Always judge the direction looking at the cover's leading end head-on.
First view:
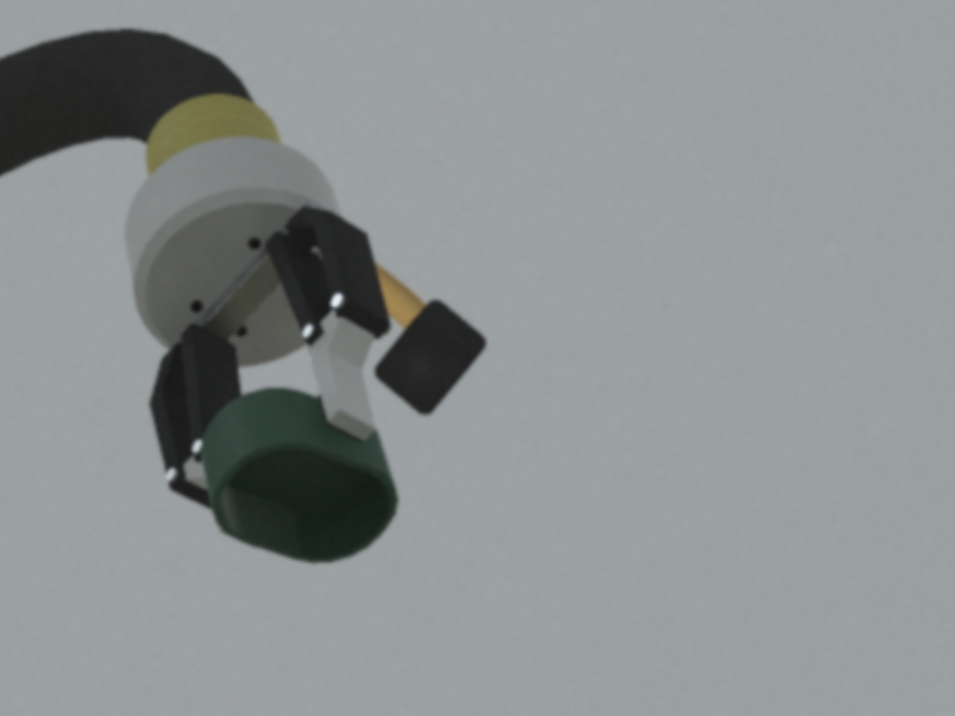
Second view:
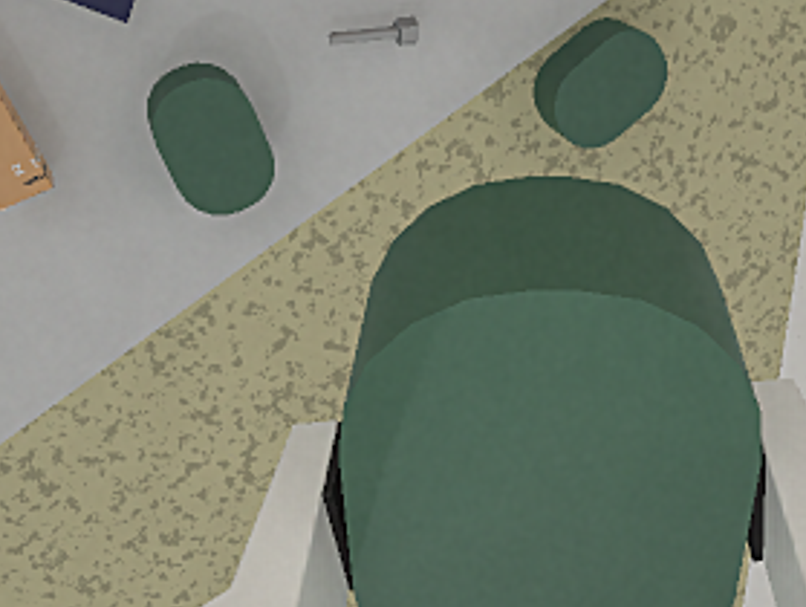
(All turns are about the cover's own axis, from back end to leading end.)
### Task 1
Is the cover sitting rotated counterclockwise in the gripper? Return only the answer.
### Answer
yes
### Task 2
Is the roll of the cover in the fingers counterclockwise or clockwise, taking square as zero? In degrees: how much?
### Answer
counterclockwise, 7°
